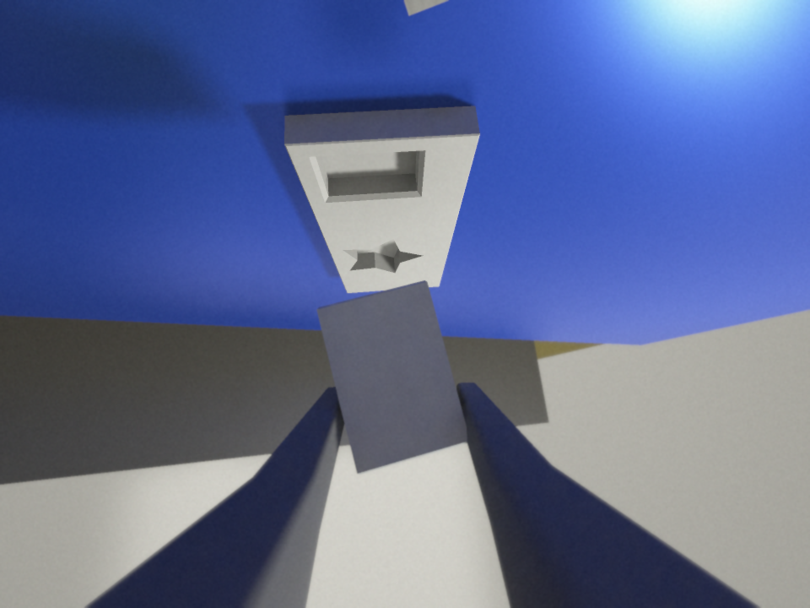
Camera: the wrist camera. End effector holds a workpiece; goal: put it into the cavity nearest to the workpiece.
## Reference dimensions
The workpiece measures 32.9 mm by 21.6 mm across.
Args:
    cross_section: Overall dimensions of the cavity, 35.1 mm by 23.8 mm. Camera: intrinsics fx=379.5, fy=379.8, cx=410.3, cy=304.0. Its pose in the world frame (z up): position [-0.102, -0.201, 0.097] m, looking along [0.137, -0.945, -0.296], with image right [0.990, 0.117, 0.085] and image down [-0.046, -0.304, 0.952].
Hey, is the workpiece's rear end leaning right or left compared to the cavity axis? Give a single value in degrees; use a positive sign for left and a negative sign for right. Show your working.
Leading end at [373, 297]
30 mm back along its center line: [397, 390]
If it were straight, that would be at [379, 394]
The difference has a component of 18.8 px right
At about 3.31 px/mm, that's 18.8 / 3.31 = 5.7 mm
Its rear end leans asin(5.7 / 30) = 11° that way, so its leading end points left
Answer: -11
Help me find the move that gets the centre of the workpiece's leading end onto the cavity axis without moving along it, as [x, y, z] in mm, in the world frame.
[1.8, -4.3, 0.0]
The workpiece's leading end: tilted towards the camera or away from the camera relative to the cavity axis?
towards
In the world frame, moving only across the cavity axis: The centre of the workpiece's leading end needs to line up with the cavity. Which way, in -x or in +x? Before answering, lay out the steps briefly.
Move right ≈ 1.6 mm, along [1.00, 0.05, 0.00]
Move away from the camera ≈ 4.4 mm, along [0.05, -1.00, 0.00]
x: 1.6 × 1.0 + 4.4 × 0.05 = 1.8 mm
Answer: +x
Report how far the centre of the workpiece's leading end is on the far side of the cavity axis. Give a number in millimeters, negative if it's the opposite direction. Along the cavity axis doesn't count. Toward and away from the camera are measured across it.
-4.4
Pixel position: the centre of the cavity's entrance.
[370, 178]
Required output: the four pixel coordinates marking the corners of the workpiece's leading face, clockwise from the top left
[318, 307], [424, 280], [418, 289], [329, 312]
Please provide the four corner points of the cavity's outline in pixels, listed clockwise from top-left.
[315, 160], [420, 154], [417, 194], [328, 200]
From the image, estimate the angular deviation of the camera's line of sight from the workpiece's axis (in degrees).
84 degrees
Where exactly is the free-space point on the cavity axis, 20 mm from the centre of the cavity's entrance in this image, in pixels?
[374, 227]
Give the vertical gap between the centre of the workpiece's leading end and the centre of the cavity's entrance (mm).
47.1 mm
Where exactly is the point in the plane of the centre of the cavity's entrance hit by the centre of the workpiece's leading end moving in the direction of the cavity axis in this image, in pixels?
[366, 171]
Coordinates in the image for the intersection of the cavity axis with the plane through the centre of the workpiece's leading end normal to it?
[378, 301]
